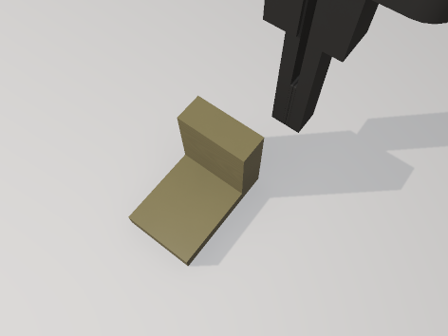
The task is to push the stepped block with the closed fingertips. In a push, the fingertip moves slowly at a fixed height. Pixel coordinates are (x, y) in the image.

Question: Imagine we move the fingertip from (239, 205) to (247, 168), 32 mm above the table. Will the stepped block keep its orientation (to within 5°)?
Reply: No
